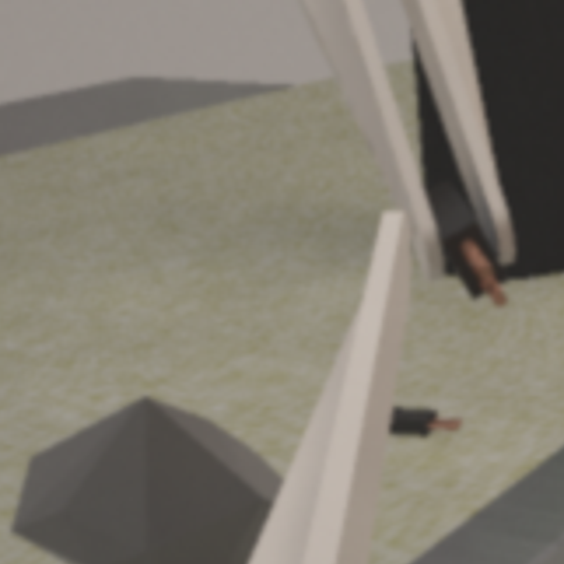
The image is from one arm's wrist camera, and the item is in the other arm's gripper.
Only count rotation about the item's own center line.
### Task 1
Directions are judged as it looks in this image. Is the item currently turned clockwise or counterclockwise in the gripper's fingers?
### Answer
Counterclockwise
